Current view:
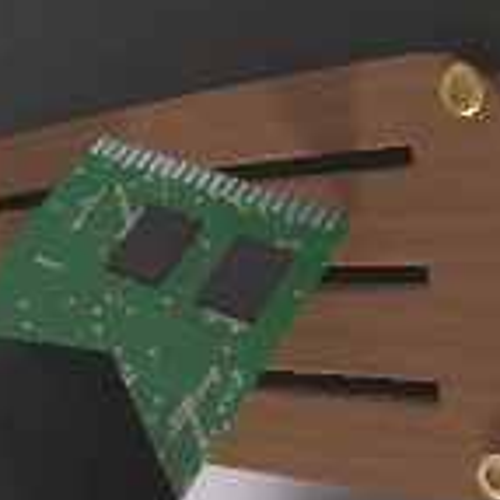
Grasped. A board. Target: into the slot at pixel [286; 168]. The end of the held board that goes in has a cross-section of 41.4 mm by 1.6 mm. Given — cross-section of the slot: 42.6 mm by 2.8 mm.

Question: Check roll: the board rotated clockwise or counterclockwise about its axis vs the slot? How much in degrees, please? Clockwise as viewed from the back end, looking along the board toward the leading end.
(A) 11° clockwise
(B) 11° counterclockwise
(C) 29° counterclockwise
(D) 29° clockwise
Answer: D
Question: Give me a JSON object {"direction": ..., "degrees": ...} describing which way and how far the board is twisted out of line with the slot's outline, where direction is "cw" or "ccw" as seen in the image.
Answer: {"direction": "cw", "degrees": 29}
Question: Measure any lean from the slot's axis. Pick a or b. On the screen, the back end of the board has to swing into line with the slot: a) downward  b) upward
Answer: b
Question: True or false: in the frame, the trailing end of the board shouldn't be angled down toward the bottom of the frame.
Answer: True
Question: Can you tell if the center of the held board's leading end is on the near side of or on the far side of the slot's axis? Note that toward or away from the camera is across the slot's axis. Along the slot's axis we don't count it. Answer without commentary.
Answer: Far side
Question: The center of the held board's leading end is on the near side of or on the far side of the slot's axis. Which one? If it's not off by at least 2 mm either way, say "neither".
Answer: Far side
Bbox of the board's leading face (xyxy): [99, 134, 350, 222]
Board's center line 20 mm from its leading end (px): (149, 273)
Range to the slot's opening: 14.8 cm
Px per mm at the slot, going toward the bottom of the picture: 7.0
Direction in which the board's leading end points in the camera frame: [0.54, -0.77, 0.33]
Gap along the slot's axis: 6 mm
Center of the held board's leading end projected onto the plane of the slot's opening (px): (247, 170)
